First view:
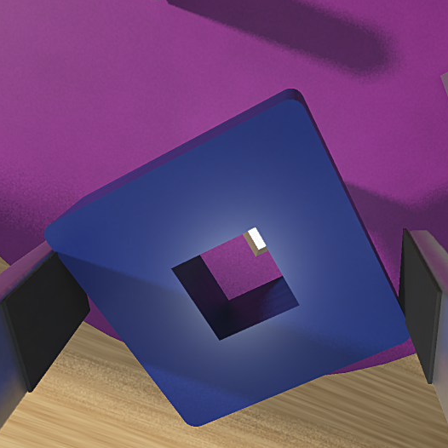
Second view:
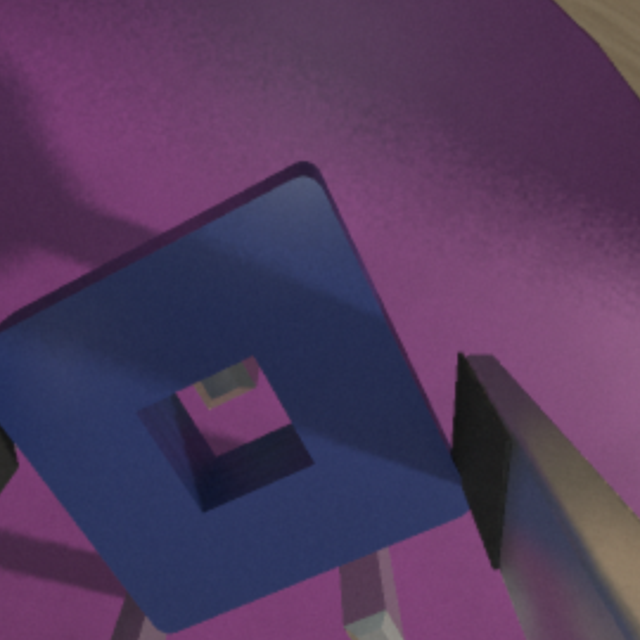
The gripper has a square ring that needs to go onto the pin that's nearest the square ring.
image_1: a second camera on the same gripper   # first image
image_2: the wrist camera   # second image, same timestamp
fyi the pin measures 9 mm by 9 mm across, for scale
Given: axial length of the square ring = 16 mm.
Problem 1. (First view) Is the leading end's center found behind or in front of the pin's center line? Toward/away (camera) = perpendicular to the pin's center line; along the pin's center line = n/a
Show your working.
The first view: leading end at (243, 252), pin at (263, 235)
The second view: leading end at (237, 389), pin at (217, 381)
Let g be the gap along the axis, d the offset away from the first view's camera, and s the offset to the right in the first view
s ≈ -3.4 mm
In the first view it looks 4.1 mm out along the axis: 0.37 g + 0.93 d + 0.04 s = 4.1
In the second view it looks 0.4 mm out along the axis: 0.41 g - 0.91 d + 0.09 s = 0.4
Solving: g = 6.3 mm, d = 2.1 mm
Answer: Behind
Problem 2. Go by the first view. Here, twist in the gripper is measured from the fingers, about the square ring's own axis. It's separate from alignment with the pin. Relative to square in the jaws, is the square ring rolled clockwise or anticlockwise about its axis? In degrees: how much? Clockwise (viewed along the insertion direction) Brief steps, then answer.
Across its leading end, its midline runs from (143, 299) to (352, 200)
Square in the fingers, that would run from (124, 254) to (363, 249)
So it's rolled about 25° anticlockwise
Answer: Anticlockwise, 25°
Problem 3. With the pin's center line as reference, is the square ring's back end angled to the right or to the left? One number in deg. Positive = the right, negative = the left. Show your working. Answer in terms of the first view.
Leading end at (243, 252)
10 mm back along its center line: (239, 272)
If it were straight, that would be at (239, 272)
The difference has a component of 0.2 px to the right
At about 5.24 px/mm, that's 0.2 / 5.24 = 0.0 mm
Its back end leans asin(0.0 / 10) = 0° that way
Answer: 0
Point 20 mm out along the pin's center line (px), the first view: (257, 275)
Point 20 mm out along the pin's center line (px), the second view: (200, 440)
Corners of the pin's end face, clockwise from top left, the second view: (196, 374), (223, 361), (238, 387), (211, 400)
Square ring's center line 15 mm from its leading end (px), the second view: (227, 435)
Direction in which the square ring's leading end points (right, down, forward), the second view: [0.00, -0.42, 0.91]
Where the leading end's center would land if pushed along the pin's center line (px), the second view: (240, 373)
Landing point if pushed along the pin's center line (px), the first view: (246, 240)
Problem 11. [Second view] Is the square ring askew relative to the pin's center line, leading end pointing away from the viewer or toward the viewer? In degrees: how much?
0°
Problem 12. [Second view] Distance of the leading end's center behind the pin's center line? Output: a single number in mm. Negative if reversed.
-2.3
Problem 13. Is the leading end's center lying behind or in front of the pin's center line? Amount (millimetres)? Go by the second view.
In front, 2.3 mm
